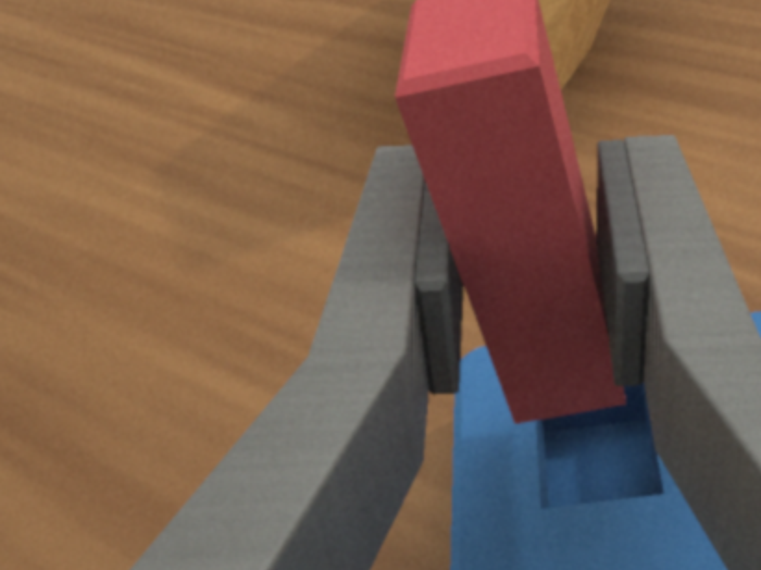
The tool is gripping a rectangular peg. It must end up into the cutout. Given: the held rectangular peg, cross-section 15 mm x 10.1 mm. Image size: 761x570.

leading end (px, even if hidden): [567, 360]
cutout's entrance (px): [594, 431]
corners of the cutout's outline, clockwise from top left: [533, 376], [641, 363], [664, 494], [540, 508]
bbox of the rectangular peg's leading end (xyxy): [522, 305, 617, 421]
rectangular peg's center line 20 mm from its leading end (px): [517, 193]
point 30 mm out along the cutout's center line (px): [563, 213]
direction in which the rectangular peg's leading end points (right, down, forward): [0.21, 0.77, 0.60]
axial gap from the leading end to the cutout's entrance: 12.7 mm
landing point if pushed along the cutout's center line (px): [579, 441]
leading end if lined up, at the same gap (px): [582, 350]
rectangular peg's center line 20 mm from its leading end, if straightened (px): [541, 198]
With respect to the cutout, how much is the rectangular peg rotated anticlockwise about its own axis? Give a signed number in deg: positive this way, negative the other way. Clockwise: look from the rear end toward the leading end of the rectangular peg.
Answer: -0.4
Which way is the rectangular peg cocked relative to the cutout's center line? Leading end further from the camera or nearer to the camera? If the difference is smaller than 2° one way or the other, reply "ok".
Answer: nearer
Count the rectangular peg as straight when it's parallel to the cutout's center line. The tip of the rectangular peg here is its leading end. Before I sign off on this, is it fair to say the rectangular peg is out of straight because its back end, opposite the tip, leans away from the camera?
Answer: Yes
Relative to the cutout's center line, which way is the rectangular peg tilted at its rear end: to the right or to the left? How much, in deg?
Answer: 5.6° left
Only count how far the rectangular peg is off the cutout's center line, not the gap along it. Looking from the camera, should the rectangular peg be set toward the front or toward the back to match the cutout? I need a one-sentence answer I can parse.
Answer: It should be set toward the back.
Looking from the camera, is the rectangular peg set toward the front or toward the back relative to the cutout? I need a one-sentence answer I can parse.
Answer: It is set toward the front.
